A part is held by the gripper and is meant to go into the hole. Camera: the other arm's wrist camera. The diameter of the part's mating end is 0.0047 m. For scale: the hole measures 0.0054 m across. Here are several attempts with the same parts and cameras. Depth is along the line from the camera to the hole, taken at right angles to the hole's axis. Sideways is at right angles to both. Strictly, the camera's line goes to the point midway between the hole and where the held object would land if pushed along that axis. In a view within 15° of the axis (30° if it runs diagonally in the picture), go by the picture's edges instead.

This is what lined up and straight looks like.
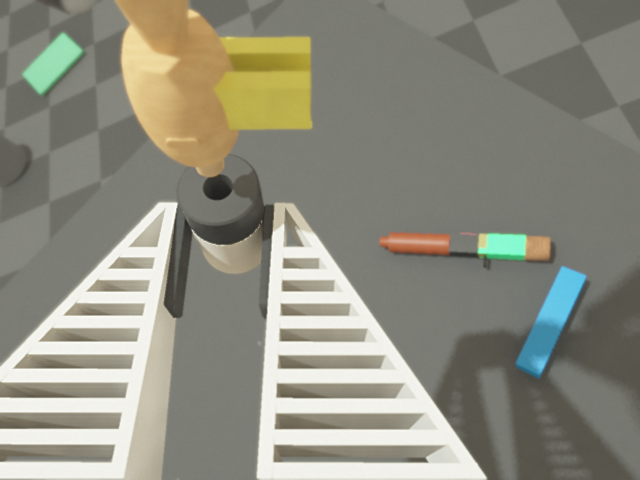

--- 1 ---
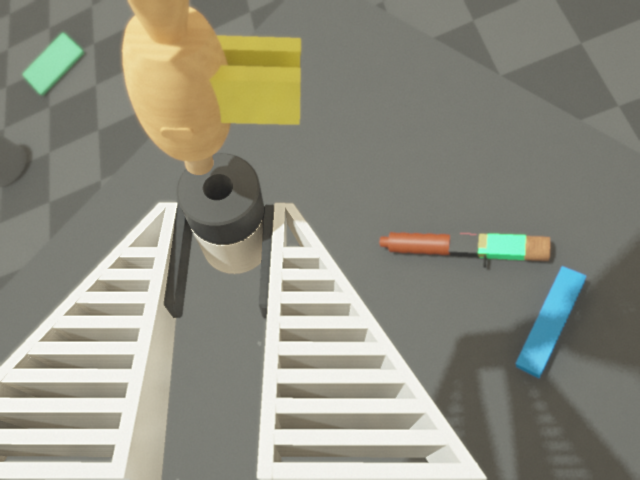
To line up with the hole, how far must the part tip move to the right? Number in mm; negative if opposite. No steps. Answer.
2
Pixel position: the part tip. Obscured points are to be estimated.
(199, 164)
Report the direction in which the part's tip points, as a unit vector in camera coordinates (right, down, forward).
[-0.05, 0.48, 0.88]

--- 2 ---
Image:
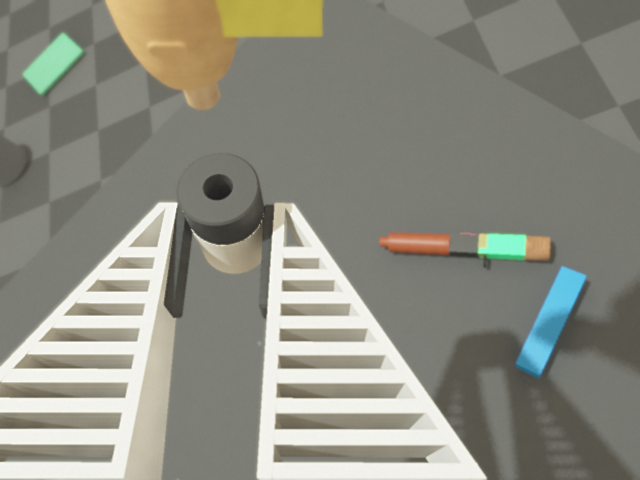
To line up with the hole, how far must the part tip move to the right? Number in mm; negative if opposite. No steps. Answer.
-2
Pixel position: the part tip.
(203, 97)
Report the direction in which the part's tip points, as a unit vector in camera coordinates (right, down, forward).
[0.00, 0.41, 0.91]

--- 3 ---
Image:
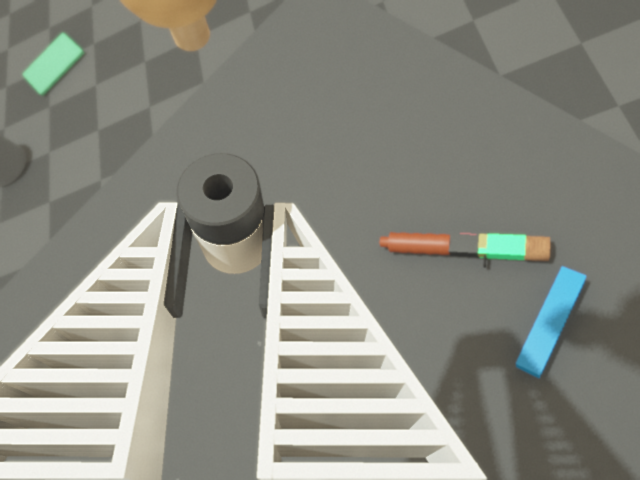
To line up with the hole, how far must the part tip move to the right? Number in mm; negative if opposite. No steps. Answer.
-3
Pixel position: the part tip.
(192, 36)
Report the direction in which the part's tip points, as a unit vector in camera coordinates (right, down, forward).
[0.04, 0.33, 0.94]

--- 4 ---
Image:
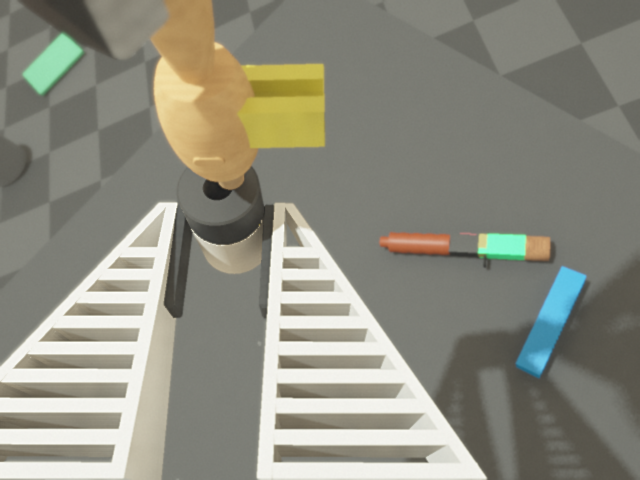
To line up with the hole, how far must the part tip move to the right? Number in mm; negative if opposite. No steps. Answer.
-3
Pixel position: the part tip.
(231, 178)
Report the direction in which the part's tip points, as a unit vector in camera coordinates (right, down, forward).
[0.02, 0.41, 0.91]

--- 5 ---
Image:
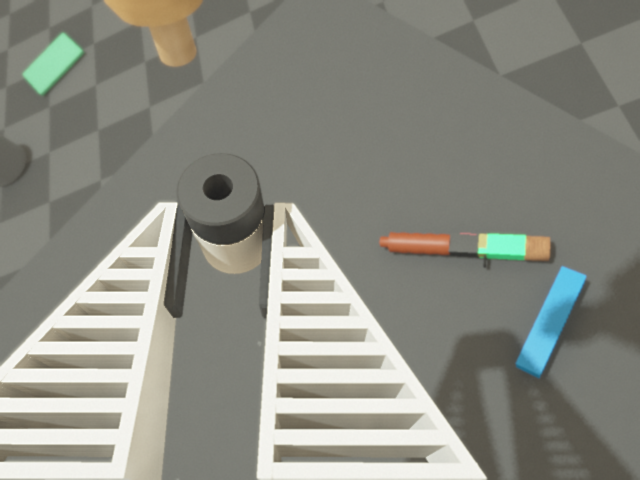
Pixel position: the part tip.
(178, 55)
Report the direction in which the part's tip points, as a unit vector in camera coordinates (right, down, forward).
[0.07, 0.56, 0.82]

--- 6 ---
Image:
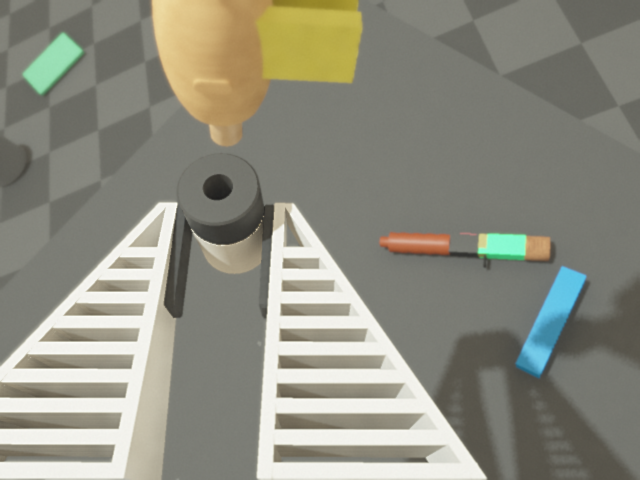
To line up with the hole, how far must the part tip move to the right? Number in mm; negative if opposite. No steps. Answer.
-4
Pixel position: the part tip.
(226, 134)
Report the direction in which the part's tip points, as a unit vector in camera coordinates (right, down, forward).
[-0.08, 0.50, 0.86]

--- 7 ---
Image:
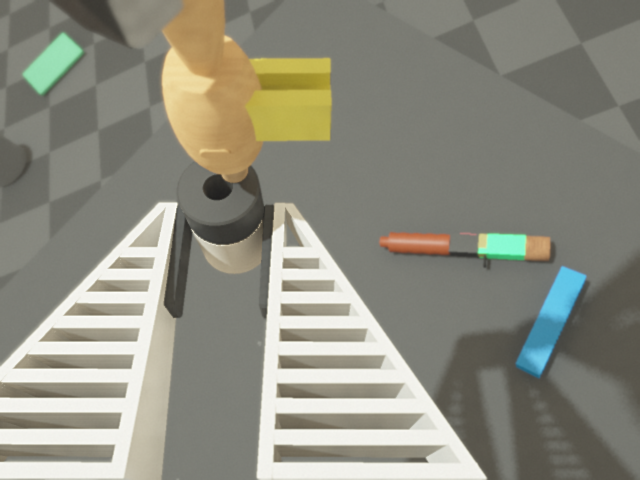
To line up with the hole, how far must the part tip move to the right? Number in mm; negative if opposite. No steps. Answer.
-4
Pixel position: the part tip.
(234, 171)
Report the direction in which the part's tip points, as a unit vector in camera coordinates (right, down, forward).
[0.00, 0.41, 0.91]
